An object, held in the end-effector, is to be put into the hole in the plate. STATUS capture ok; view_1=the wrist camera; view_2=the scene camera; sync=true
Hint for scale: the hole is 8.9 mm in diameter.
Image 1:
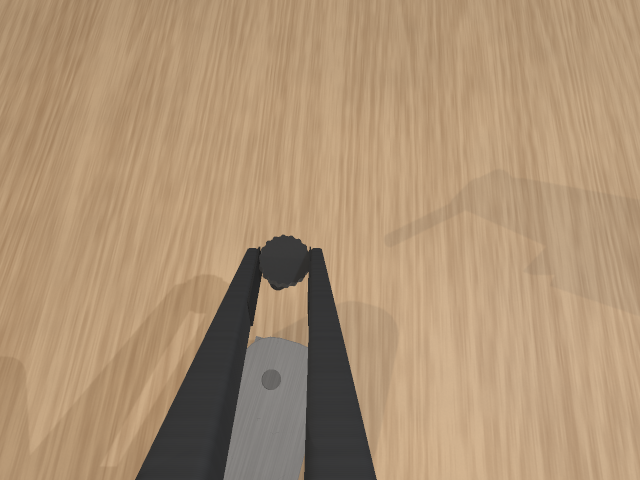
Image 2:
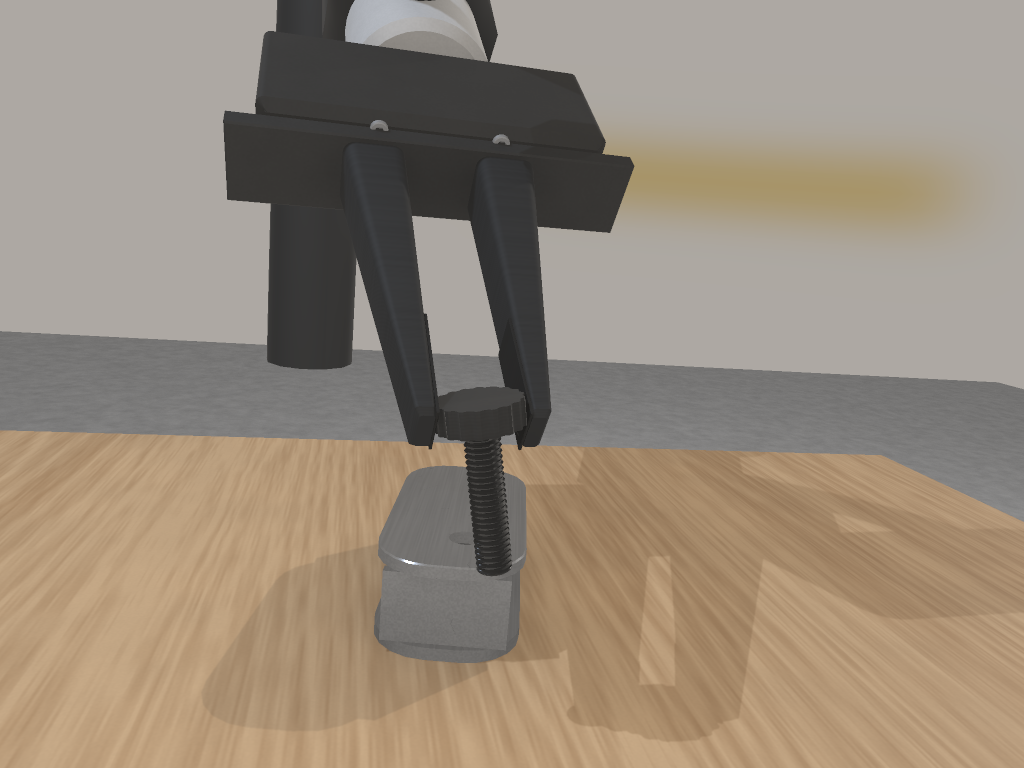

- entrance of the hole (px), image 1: (271, 379)
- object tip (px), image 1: (278, 282)
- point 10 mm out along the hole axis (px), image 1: (268, 379)
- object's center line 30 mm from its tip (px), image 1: (283, 264)
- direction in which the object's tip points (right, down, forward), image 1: [-0.17, 0.33, 0.93]
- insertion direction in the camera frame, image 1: [0.00, 0.33, 0.94]
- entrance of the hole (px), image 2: (465, 538)
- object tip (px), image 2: (494, 568)
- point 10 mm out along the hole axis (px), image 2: (467, 503)
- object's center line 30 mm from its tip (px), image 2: (481, 436)
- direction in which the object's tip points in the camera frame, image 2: [0.08, 0.97, 0.24]
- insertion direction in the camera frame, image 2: [-0.08, 0.98, 0.20]
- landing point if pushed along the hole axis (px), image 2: (490, 615)
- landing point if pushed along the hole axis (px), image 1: (280, 287)
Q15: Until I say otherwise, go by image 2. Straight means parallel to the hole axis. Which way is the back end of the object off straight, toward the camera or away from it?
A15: Toward the camera, by 3°.
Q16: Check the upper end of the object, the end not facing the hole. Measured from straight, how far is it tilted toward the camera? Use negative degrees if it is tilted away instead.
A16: 3°
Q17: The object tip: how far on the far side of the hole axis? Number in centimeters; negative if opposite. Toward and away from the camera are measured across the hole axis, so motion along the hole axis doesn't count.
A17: -4.14
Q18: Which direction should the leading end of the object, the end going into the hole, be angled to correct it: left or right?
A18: left
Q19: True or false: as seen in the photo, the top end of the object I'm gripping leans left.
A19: True
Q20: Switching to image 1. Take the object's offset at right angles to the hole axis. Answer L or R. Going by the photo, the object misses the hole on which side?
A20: R
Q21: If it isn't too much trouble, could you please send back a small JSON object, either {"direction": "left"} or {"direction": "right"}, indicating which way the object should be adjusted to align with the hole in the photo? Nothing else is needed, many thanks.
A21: {"direction": "left"}
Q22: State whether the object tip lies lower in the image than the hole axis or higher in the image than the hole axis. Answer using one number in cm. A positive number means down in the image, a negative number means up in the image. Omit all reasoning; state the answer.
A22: -4.20
